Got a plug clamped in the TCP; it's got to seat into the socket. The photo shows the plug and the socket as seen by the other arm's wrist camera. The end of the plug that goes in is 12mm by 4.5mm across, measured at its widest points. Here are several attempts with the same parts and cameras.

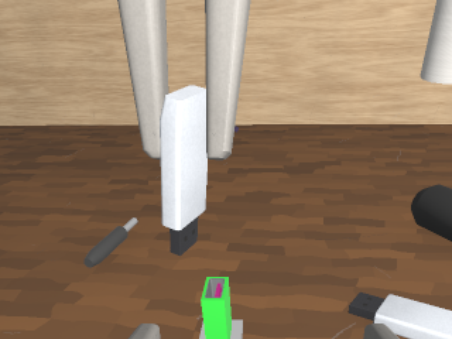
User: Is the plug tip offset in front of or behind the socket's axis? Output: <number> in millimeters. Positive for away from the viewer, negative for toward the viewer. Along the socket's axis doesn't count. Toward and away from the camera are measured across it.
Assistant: 12
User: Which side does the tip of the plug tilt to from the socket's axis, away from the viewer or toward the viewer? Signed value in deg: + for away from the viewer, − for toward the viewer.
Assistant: 8
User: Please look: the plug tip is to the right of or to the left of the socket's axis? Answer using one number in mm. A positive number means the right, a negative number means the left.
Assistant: -10
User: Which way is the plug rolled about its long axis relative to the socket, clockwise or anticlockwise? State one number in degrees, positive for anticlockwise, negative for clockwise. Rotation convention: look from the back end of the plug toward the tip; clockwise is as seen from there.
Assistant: -22
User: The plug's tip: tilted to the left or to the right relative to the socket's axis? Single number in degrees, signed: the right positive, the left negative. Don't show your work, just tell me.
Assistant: -8

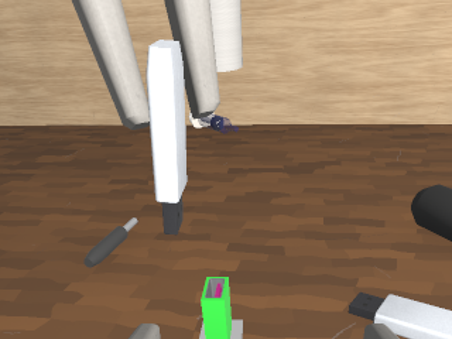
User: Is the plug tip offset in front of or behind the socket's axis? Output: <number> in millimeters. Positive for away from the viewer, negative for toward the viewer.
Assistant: 5
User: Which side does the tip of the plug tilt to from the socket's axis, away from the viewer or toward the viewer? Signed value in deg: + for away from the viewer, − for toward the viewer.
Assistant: 3
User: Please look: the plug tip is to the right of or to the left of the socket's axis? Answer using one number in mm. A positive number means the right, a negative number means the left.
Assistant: -12
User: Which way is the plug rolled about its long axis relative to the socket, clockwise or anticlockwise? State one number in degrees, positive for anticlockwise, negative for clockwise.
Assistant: 1
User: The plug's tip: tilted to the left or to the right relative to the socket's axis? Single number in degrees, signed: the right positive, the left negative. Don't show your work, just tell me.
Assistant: -5

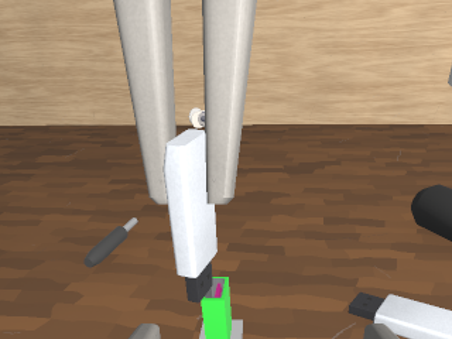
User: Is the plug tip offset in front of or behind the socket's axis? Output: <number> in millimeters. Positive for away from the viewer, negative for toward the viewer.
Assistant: -6
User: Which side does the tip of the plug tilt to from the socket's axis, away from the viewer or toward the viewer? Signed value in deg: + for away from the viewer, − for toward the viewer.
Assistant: 3
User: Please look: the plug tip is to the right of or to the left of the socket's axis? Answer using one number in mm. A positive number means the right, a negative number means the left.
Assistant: -5
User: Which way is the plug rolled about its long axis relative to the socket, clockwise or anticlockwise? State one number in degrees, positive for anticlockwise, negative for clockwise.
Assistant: -16
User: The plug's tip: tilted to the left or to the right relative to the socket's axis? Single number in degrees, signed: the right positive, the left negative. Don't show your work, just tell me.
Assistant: -1

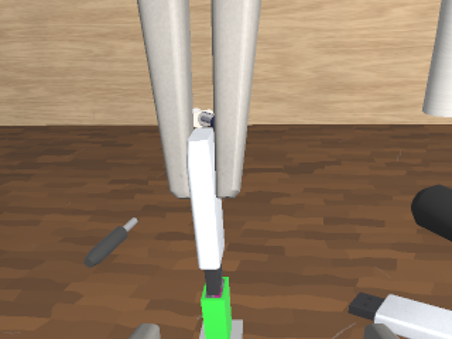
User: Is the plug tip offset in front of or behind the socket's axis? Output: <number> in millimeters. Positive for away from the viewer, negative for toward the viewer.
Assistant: 0
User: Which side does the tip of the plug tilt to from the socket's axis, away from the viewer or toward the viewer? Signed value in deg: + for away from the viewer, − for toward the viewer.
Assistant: 0
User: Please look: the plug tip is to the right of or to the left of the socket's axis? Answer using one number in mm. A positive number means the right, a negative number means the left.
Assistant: 0
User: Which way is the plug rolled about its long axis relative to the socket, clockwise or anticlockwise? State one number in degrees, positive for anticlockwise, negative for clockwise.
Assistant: 0
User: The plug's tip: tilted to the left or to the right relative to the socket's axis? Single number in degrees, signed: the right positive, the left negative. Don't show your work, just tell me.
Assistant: 0

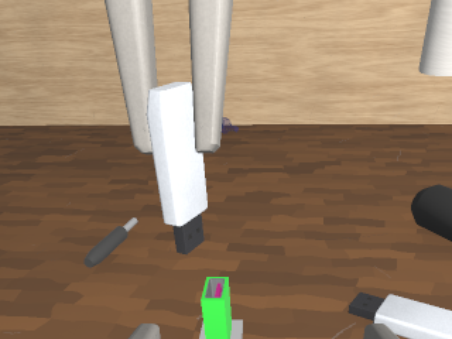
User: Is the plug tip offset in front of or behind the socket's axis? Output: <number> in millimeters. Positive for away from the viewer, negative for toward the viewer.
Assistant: 11
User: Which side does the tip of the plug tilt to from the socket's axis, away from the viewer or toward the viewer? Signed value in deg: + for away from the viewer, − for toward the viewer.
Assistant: 0
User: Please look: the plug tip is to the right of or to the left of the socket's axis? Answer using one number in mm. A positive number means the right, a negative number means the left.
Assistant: -7
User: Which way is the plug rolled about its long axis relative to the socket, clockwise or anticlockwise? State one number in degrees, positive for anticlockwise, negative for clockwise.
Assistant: -24
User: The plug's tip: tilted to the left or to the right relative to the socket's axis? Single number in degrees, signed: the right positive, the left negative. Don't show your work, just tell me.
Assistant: 0

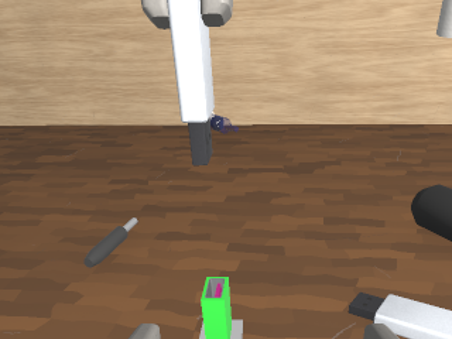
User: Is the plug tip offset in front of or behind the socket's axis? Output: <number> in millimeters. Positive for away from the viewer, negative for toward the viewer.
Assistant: 0
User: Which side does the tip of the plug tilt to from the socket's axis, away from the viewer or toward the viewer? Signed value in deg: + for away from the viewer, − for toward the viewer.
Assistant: 0
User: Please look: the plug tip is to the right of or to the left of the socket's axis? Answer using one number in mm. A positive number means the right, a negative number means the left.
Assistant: 0
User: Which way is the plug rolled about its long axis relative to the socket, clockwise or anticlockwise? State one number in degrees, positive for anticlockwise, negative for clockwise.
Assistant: 0
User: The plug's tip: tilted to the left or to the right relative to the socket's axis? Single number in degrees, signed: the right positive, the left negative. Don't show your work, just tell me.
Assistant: 0

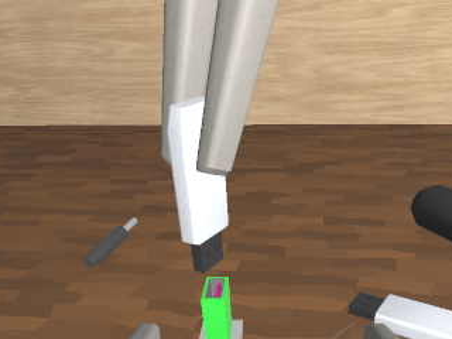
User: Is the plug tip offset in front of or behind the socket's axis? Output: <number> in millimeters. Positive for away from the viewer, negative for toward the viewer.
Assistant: 2
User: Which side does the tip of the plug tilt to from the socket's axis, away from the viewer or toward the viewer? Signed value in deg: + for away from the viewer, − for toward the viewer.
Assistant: 0
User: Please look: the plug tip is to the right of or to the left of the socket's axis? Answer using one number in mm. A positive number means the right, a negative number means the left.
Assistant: -1
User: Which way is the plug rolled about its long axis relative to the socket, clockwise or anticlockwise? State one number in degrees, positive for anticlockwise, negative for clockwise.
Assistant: -29
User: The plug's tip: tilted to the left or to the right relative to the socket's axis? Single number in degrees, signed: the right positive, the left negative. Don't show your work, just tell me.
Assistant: 0
